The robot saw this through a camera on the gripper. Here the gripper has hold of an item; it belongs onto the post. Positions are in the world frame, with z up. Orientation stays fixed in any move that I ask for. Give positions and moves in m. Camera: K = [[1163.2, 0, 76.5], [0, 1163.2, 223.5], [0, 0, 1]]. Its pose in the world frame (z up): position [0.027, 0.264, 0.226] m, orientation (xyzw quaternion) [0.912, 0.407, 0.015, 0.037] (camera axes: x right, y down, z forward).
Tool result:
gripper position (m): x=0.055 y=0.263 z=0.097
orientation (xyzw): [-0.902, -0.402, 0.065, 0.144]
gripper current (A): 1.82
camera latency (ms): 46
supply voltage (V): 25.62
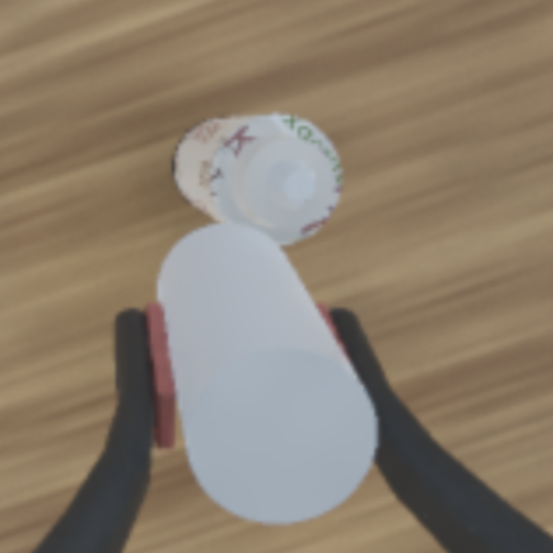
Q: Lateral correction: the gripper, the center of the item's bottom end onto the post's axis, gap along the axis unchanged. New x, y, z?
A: x=0.053 y=0.278 z=0.097

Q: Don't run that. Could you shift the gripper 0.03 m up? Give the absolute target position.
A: x=0.055 y=0.263 z=0.127
